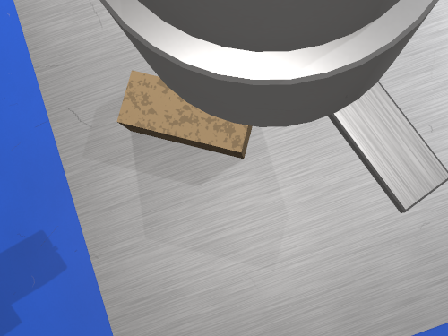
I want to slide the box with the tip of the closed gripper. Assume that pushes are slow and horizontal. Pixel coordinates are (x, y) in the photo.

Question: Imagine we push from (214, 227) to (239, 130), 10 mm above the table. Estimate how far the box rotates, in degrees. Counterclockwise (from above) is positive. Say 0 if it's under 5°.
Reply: 35
